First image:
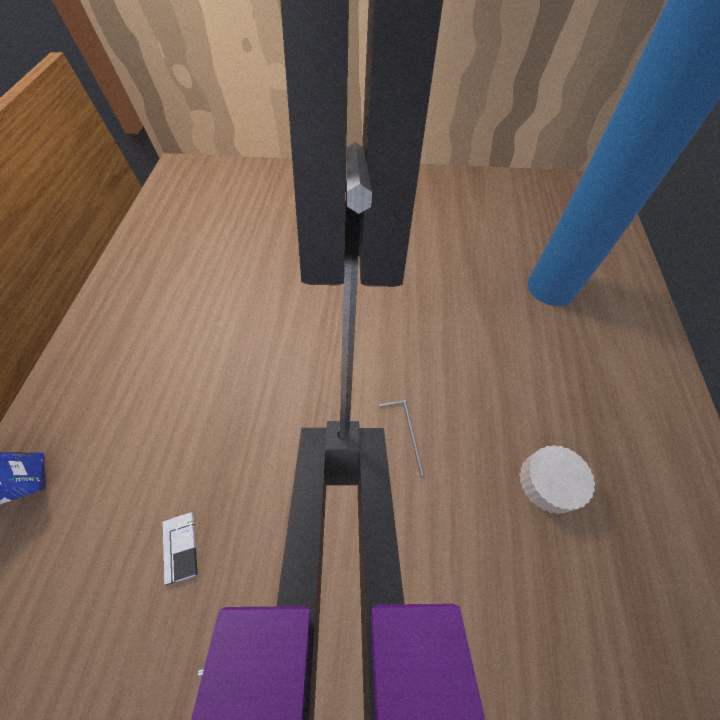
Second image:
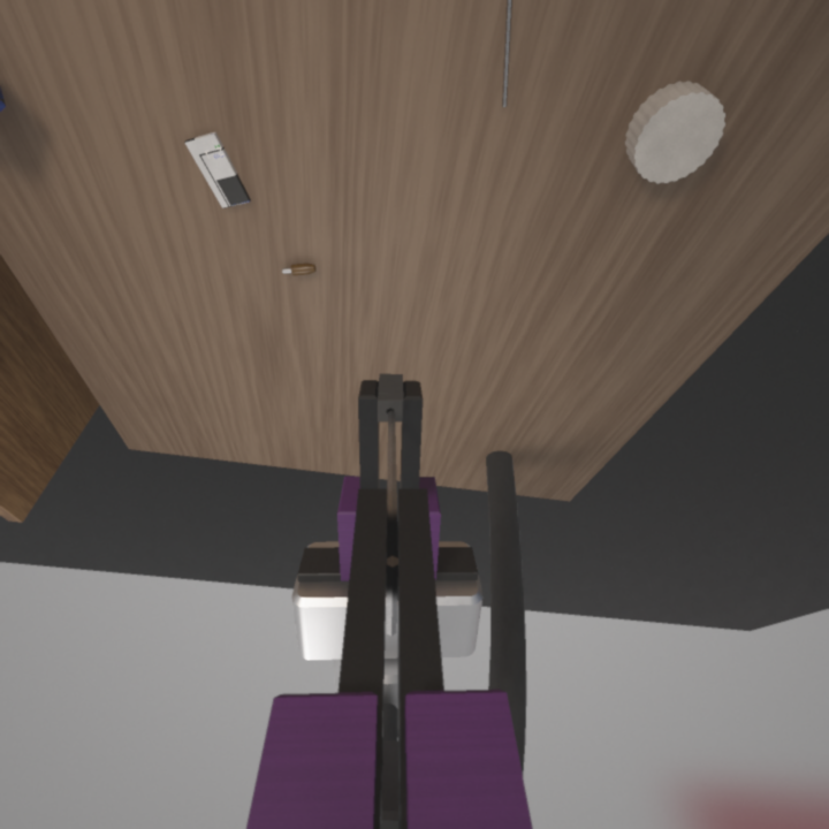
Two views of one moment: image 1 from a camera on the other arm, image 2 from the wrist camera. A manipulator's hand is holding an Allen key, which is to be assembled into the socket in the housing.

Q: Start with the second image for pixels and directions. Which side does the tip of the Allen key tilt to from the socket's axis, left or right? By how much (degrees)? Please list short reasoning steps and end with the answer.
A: Tip at (391, 414)
50 mm back along its center line: (392, 486)
If it were straight, that would be at (390, 495)
The difference has a component of 1.3 px right
At about 2.87 px/mm, that's 1.3 / 2.87 = 0.5 mm
Its back end leans asin(0.5 / 50) = 1° that way, so its tip points left
Answer: left, 1 degree
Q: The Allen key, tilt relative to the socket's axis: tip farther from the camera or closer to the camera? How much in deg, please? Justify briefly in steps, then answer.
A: If it were straight, the Allen key would be seen about 35° from end-on
It's seen about 30° from end-on
Its back end leans 35 - 30 = 5° closer to the camera, so its tip points farther from the camera
Answer: farther, 5 degrees
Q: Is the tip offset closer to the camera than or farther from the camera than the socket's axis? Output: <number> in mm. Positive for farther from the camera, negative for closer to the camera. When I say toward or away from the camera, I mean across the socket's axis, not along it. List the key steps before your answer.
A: The second image: tip at (391, 414), socket at (390, 411)
The first image: tip at (344, 435), socket at (342, 434)
Let g be the gap along the axis, d the offset away from the second image's camera, and s the offset to the right in the second image
s ≈ 0.5 mm
In the second image it looks 1.1 mm out along the axis: 0.56 g + 0.83 d = 1.1
In the first image it looks -0.3 mm out along the axis: 0.58 g - 0.82 d = -0.3
Solving: g = 0.7 mm, d = 0.9 mm
Answer: 0.9
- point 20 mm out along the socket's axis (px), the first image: (343, 395)
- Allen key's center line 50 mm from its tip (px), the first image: (349, 306)
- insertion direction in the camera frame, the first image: [-0.04, 0.73, 0.69]
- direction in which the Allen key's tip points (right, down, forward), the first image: [-0.05, 0.78, 0.63]
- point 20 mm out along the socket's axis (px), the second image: (390, 439)
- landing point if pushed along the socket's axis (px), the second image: (391, 413)
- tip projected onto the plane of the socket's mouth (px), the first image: (344, 436)
